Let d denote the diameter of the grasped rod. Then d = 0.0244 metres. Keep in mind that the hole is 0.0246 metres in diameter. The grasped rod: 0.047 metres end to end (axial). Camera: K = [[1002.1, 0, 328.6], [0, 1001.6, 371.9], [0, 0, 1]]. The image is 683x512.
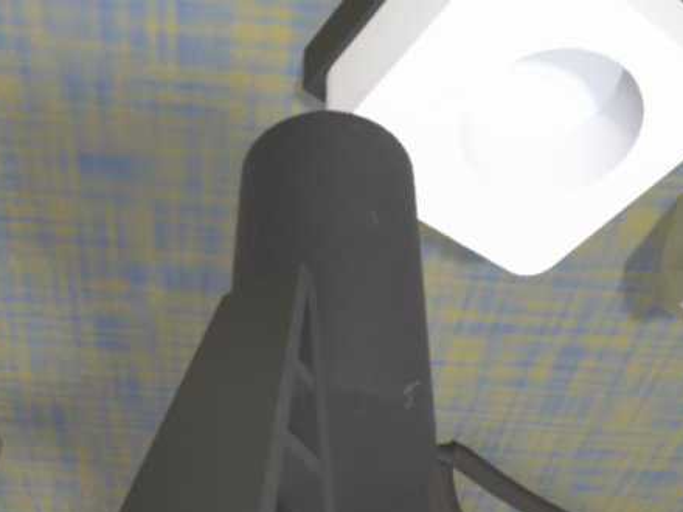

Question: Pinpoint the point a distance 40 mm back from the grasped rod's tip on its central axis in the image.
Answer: (327, 409)
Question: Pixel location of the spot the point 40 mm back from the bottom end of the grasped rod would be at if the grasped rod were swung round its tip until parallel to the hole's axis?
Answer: (327, 409)
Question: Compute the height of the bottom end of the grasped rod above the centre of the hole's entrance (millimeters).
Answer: 1.6 mm
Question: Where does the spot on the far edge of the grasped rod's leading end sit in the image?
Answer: (341, 246)
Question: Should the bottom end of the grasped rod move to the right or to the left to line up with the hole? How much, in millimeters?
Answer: right, 31.1 mm
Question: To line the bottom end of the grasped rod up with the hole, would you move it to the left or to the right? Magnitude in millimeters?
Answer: right, 31.1 mm
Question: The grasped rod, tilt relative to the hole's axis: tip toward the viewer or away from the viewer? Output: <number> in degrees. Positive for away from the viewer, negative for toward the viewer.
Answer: 0
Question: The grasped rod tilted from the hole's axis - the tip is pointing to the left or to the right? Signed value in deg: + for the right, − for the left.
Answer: 0
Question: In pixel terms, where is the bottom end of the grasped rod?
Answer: (327, 183)
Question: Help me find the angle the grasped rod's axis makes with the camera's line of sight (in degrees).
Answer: 40 deg
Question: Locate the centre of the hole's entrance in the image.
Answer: (551, 128)
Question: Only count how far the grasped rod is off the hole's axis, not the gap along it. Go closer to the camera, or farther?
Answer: Closer.
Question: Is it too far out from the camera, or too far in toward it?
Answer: Too far out from the camera, 3.0 mm.
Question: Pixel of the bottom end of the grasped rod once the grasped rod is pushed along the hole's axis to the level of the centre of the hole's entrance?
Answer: (327, 175)
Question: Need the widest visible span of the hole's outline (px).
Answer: 189 px
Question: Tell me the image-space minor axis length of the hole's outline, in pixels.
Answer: 144 px
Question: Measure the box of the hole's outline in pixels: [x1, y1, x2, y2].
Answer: [460, 47, 644, 198]
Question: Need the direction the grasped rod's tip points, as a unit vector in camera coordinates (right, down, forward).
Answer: [0.00, -0.77, 0.64]
